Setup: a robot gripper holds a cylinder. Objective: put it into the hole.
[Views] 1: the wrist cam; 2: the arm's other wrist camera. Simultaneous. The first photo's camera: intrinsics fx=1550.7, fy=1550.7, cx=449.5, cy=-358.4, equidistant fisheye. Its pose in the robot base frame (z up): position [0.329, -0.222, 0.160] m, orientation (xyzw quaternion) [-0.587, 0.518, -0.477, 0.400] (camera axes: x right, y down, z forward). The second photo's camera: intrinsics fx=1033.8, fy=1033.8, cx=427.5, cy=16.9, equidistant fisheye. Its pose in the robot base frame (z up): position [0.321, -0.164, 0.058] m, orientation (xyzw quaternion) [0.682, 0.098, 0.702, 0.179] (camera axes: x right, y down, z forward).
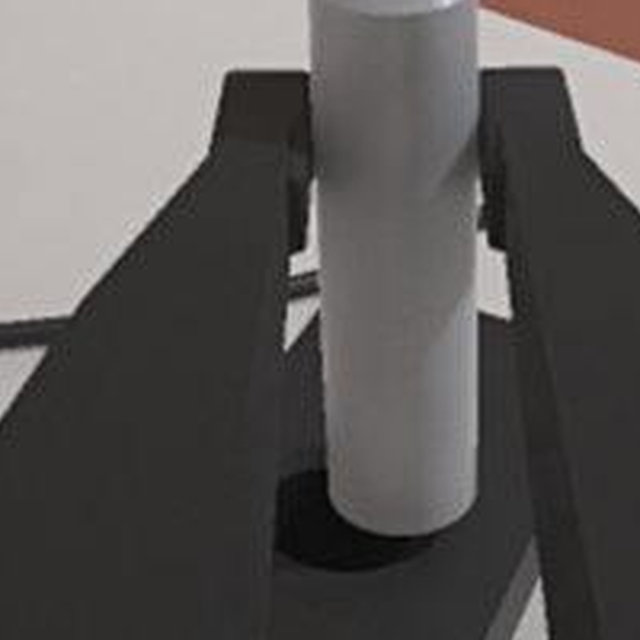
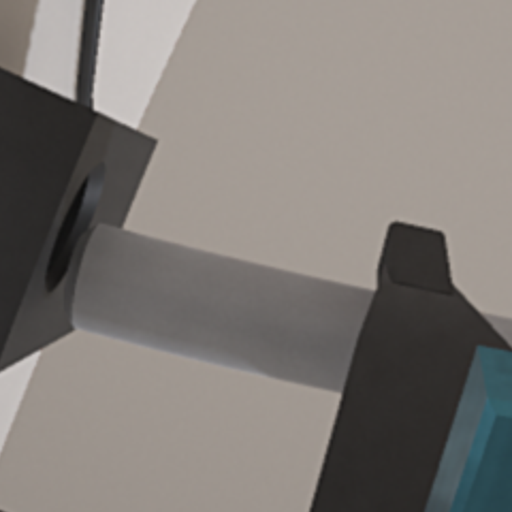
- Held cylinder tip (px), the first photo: [403, 499]
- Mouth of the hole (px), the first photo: [339, 507]
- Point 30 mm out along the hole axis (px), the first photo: [371, 309]
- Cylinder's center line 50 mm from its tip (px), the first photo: [394, 123]
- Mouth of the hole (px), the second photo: [75, 227]
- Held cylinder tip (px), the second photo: [75, 272]
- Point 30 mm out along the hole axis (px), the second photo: [264, 308]
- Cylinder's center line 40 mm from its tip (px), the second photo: [337, 337]
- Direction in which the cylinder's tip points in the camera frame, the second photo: [-0.97, -0.24, -0.08]
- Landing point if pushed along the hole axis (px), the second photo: [63, 266]
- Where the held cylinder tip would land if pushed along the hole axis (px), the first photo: [400, 511]
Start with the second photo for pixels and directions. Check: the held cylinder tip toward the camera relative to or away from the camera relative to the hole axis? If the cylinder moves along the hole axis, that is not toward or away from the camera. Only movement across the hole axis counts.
Away
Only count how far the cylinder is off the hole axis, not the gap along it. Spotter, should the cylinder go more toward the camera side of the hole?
Yes
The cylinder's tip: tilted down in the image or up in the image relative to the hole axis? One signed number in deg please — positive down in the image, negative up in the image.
9
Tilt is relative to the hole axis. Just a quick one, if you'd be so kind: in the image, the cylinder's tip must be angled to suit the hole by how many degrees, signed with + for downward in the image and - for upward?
-9°
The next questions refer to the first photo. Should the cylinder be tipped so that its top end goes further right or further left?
right
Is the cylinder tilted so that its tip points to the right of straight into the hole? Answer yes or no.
yes
